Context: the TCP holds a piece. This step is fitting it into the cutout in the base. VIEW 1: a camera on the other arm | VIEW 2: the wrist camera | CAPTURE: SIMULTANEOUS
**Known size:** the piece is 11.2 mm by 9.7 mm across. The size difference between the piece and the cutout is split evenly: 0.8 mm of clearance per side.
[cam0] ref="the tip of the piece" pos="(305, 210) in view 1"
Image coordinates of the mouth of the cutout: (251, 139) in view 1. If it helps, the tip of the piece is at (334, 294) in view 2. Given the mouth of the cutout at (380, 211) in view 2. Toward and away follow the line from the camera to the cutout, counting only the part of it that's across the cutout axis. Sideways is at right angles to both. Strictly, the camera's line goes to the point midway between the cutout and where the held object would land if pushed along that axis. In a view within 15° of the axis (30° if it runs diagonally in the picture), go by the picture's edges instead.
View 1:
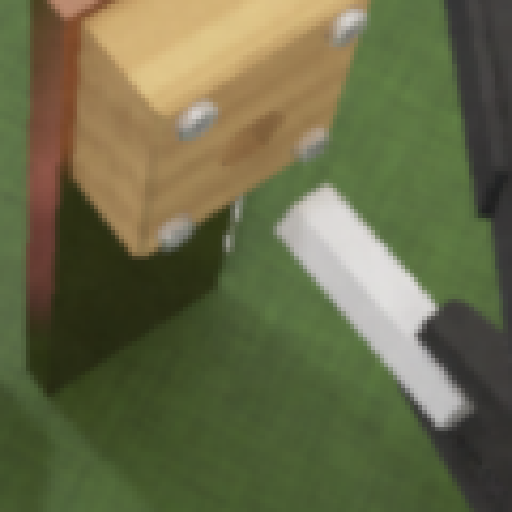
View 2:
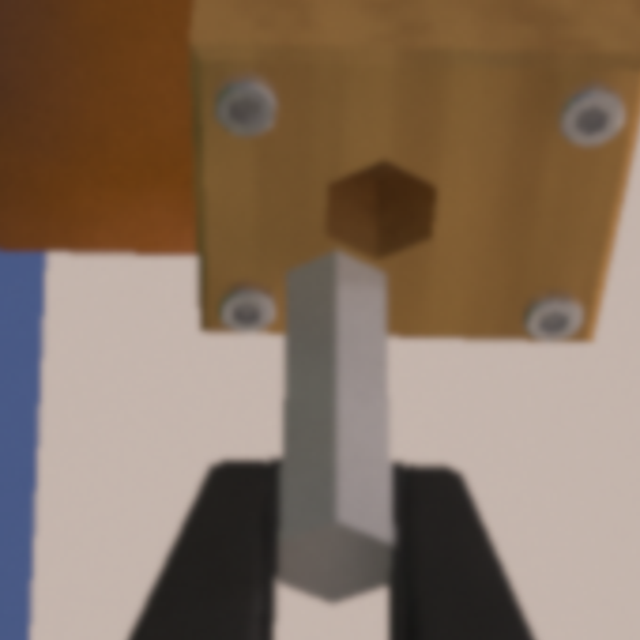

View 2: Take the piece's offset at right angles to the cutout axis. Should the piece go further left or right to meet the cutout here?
right

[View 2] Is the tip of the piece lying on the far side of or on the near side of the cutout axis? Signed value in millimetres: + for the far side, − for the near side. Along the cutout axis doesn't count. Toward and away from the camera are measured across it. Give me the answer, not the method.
1

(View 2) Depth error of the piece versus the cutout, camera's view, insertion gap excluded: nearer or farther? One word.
farther

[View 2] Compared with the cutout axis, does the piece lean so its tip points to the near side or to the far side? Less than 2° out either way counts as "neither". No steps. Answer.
neither
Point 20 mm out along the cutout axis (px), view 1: (340, 244)
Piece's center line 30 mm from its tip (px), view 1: (444, 374)
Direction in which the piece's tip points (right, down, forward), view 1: [-0.56, -0.71, 0.43]
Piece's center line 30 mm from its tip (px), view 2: (334, 518)
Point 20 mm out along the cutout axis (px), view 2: (382, 342)
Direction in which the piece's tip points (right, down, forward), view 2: [0.03, -0.78, 0.63]
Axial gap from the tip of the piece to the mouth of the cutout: 12 mm
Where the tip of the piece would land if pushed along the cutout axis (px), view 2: (336, 220)
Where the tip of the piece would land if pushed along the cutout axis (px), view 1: (254, 150)
